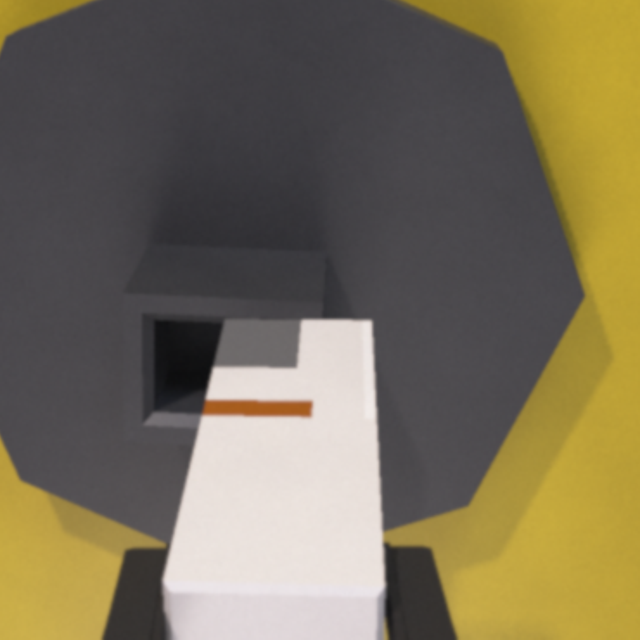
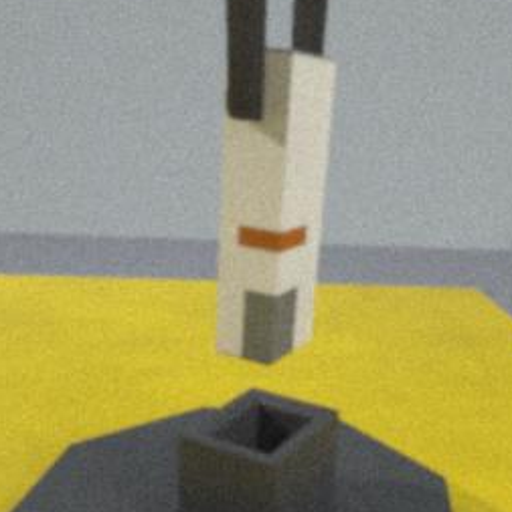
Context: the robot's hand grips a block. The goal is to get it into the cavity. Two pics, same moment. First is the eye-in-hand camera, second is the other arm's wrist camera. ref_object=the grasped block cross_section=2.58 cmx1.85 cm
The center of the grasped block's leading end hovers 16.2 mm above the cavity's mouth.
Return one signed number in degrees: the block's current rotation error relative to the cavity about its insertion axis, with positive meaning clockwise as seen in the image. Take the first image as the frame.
-2
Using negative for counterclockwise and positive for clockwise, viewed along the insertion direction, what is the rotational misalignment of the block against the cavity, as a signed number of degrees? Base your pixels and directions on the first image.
-2°
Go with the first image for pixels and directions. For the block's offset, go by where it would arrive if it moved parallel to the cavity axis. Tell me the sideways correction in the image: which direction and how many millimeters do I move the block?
Left, 13.9 mm
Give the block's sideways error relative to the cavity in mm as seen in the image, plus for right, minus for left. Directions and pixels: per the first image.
+13.9 mm
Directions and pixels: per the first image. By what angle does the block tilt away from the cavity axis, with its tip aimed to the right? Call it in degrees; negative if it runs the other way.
-1
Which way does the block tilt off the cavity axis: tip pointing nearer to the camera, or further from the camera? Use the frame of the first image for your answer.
Nearer
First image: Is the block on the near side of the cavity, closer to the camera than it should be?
Yes
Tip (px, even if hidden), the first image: (298, 365)
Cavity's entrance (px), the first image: (221, 373)
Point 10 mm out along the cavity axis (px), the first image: (215, 394)
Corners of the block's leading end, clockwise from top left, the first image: (230, 322), (366, 323), (365, 408), (232, 407)
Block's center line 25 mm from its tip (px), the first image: (293, 430)
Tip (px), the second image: (264, 347)
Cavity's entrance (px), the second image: (262, 421)
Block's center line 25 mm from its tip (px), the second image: (269, 267)
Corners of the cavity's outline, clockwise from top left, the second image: (206, 431), (257, 397), (314, 412), (268, 450)
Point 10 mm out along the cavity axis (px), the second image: (263, 390)
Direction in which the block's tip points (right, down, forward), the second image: [-0.09, 0.93, 0.37]
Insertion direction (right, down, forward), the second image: [-0.05, 0.93, 0.36]
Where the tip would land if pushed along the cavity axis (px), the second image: (263, 395)
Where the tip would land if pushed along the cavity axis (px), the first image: (302, 333)
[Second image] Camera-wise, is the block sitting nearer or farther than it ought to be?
farther
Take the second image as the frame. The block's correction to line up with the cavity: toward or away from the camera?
Toward
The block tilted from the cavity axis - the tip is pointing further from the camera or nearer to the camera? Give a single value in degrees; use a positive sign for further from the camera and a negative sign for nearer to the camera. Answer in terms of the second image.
1
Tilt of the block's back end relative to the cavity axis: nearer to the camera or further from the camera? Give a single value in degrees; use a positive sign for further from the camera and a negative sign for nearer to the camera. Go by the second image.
-1
